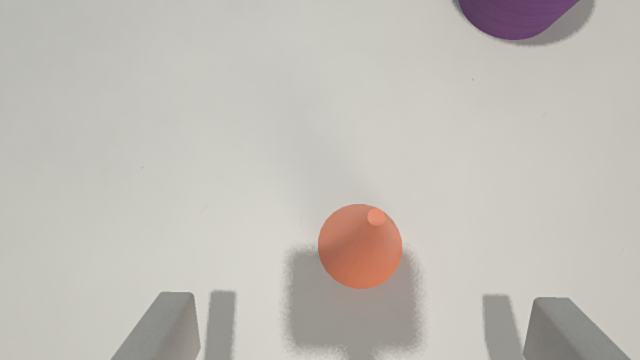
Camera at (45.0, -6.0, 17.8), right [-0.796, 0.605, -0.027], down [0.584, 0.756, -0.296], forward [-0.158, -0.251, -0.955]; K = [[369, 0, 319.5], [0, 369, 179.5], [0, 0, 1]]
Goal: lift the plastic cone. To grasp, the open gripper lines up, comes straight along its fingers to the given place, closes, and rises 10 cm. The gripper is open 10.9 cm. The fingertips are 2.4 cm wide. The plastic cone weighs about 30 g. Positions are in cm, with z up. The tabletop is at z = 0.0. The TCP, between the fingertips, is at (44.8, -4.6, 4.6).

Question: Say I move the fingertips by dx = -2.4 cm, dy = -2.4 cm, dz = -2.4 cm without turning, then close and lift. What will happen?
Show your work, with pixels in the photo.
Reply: Open fingertips: (236, 234) and (496, 236)
Their height above the table: 2.2 cm
Way in: clear.
The fingers overlap it by 3.0 cm from their tips.
Width at the pads: 2.8 cm
Once gripped, the pads press on it about 20° from head-on.
Weight: about 30 g
Center of mass: (363, 239)
The pads can hold that.
Answer: It's held firmly, and lifts cleanly.
